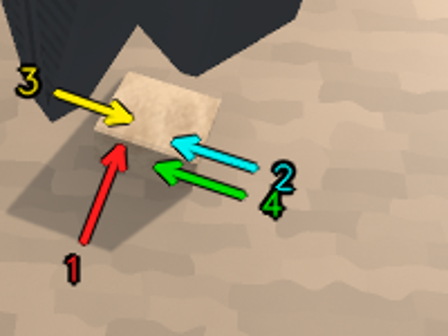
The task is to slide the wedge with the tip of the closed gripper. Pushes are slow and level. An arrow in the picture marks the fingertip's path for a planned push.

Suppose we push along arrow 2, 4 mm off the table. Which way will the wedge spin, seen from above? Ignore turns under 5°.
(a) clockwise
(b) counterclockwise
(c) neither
c
